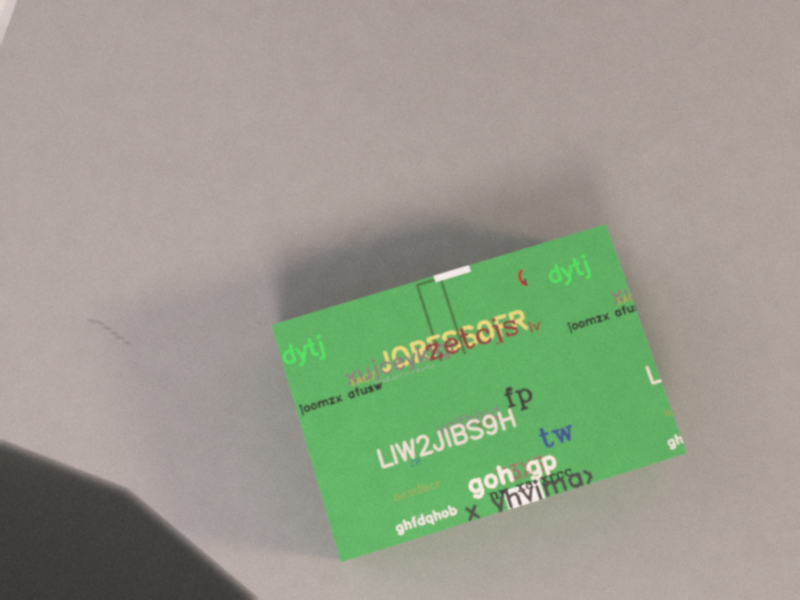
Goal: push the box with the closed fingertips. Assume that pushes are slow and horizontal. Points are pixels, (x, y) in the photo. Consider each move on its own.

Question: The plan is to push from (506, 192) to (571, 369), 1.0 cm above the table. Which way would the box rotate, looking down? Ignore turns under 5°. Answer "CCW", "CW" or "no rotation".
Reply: CW

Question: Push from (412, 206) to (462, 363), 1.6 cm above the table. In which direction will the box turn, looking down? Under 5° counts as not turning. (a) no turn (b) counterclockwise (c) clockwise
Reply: a

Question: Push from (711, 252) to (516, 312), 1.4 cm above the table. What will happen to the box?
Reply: It slides, and turns counterclockwise by about 25° (seen from above).

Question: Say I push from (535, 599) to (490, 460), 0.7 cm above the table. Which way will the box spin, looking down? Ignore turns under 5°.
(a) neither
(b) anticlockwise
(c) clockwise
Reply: a

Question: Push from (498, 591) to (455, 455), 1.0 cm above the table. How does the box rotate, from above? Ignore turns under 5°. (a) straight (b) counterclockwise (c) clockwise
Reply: c

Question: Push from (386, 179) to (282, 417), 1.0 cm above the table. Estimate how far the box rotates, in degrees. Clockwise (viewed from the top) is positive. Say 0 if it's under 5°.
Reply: -34

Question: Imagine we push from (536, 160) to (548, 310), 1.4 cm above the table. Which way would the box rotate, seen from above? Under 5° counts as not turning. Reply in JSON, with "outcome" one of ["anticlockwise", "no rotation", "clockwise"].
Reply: {"outcome": "clockwise"}

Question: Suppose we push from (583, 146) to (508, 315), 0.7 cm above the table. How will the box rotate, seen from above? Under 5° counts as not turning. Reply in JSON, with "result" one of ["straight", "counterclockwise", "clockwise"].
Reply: {"result": "clockwise"}
